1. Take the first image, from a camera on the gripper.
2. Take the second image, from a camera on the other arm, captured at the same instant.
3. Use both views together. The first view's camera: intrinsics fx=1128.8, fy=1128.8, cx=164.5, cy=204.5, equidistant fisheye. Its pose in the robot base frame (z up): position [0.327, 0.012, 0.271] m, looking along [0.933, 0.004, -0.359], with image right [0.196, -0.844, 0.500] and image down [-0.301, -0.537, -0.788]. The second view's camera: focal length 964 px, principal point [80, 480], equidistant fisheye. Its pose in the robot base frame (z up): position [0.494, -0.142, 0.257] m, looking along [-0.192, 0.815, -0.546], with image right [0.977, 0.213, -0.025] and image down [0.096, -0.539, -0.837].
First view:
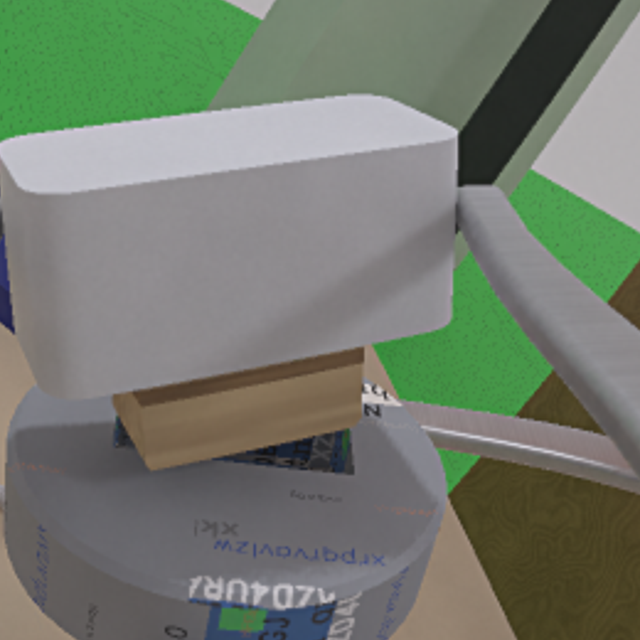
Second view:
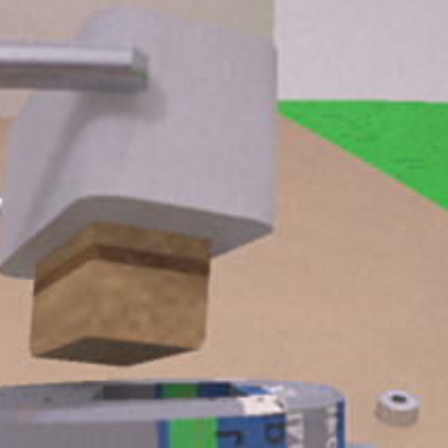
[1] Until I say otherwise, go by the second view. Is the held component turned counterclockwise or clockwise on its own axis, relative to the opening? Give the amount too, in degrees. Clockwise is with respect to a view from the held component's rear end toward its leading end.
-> counterclockwise, 21°

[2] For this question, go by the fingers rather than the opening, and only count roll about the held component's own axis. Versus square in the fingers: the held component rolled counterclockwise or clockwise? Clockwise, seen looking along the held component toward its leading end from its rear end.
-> counterclockwise

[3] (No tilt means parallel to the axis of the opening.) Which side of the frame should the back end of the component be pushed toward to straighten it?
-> Left

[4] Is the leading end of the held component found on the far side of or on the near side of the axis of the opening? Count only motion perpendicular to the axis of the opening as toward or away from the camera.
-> far side

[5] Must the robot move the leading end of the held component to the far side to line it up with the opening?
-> no

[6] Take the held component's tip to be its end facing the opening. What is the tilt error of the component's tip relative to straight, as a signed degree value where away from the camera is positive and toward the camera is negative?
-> -9°

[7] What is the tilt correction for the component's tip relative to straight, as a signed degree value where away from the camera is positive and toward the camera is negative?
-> +9°
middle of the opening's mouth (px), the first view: [234, 419]
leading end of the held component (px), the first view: [235, 421]
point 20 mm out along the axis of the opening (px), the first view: [253, 307]
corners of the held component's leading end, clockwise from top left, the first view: [119, 415], [308, 377], [354, 426], [150, 470]
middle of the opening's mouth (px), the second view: [167, 390]
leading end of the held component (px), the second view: [109, 353]
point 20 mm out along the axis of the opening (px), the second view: [163, 257]
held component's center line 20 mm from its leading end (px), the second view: [117, 226]
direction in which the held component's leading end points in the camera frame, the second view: [-0.07, 1.00, 0.00]
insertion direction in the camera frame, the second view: [0.04, 0.99, 0.16]
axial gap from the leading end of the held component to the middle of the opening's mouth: 6 mm
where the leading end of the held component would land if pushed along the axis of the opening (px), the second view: [110, 391]
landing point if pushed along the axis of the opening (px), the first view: [230, 453]
